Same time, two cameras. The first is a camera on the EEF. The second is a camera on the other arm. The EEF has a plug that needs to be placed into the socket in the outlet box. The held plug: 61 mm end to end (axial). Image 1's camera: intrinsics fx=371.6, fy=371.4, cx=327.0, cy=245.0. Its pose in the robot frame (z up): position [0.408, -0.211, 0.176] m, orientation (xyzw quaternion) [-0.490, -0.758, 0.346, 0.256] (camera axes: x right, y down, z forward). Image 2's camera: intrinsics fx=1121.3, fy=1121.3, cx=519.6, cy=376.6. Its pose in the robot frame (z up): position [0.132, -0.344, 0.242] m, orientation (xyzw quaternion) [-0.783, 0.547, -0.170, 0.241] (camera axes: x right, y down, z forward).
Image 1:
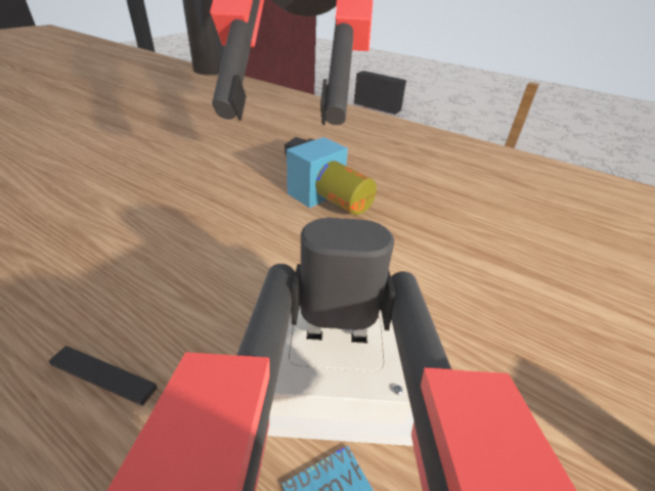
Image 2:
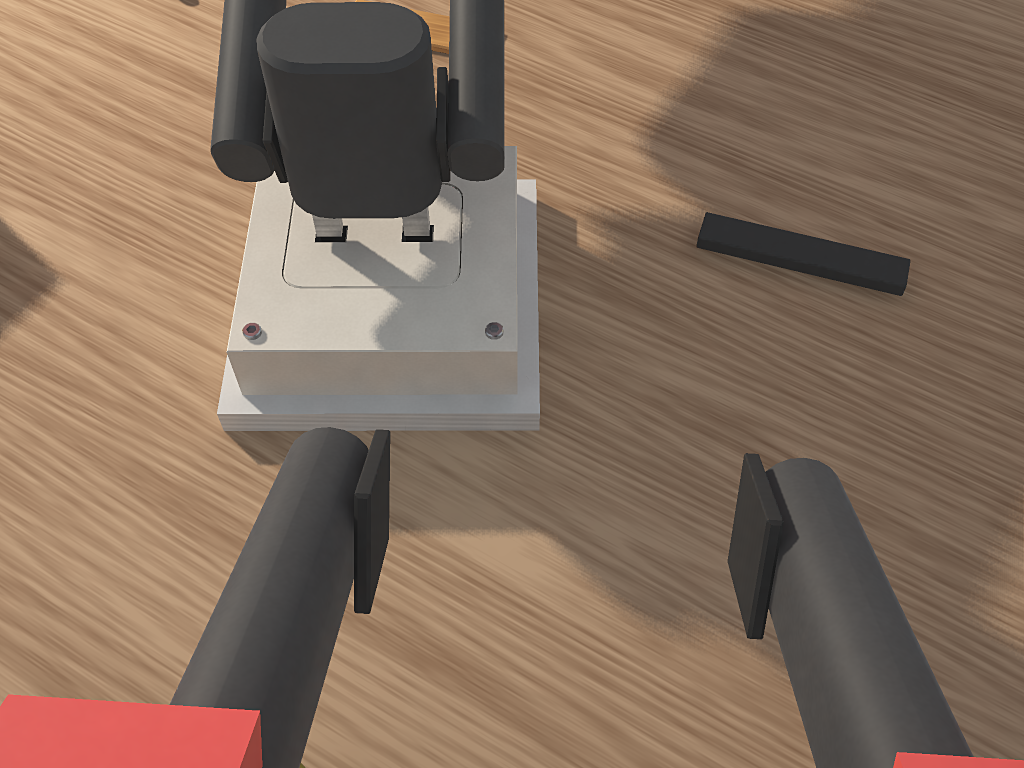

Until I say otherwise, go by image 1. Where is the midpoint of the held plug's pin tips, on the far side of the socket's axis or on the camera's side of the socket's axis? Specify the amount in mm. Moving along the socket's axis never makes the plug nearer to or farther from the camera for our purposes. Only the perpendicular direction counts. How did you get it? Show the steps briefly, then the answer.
Image 1: tip at (337, 331), socket at (337, 336)
Image 2: tip at (373, 231), socket at (374, 233)
Let g be the gap along the axis, d the offset away from image 1's camera, and s the offset to the right in image 1
s ≈ -0.2 mm
In image 1 it looks 2.3 mm out along the axis: 0.61 g + 0.79 d = 2.3
In image 2 it looks 0.5 mm out along the axis: 0.67 g - 0.72 d + 0.18 s = 0.5
Solving: g = 2.1 mm, d = 1.3 mm
Answer: 1.3 mm to the far side

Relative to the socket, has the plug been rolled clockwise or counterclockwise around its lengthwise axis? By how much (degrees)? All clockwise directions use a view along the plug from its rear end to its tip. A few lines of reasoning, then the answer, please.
Across its tip, its midline runs from (308, 330) to (366, 333)
Matched to the socket, that would run from (308, 329) to (366, 333)
So it's rolled about 0°
Answer: 0°
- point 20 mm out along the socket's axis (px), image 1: (339, 309)
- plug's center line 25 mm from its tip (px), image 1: (340, 297)
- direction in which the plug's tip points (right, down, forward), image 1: [-0.05, 0.77, 0.64]
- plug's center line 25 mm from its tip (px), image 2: (362, 159)
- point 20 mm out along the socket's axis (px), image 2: (365, 177)
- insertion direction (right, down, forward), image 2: [0.00, 0.56, 0.83]
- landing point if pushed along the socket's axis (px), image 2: (374, 237)
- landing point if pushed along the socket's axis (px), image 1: (336, 334)

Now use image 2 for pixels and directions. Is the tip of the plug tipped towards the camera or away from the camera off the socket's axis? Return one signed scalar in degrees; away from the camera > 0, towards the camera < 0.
-1
